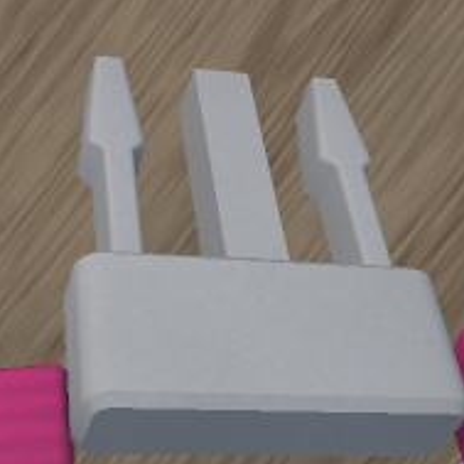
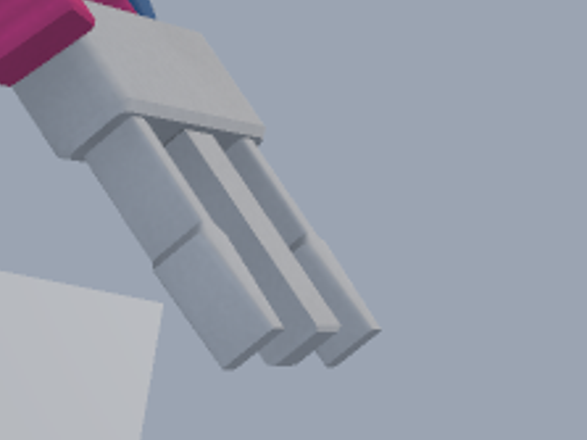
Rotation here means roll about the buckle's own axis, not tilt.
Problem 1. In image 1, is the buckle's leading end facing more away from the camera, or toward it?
Away

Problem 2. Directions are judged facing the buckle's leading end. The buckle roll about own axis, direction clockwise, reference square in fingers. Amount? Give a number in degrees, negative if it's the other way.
-13
